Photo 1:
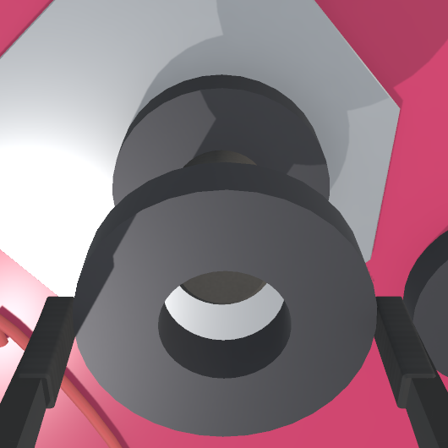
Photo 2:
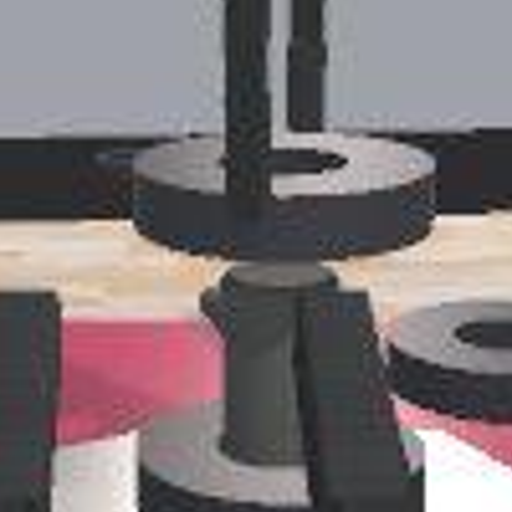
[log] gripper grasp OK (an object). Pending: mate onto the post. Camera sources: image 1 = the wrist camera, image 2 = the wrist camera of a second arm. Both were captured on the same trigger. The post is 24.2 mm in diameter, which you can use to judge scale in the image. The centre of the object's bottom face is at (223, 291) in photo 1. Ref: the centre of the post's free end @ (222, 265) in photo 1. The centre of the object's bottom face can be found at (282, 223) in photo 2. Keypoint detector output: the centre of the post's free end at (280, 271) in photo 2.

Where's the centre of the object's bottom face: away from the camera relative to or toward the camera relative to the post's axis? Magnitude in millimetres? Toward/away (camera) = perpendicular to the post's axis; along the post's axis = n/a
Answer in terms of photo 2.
away, 0.2 mm
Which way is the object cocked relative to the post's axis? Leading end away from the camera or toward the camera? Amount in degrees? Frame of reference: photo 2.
0°
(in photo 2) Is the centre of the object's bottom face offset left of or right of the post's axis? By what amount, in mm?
right, 0.4 mm
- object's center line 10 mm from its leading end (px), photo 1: (224, 318)
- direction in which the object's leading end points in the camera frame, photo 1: [0.00, -0.50, 0.87]
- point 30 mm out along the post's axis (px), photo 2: (280, 126)
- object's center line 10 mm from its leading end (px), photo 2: (282, 175)
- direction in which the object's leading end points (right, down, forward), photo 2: [0.01, 0.98, 0.21]
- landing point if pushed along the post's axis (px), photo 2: (282, 271)
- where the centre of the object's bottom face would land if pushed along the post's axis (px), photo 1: (223, 266)
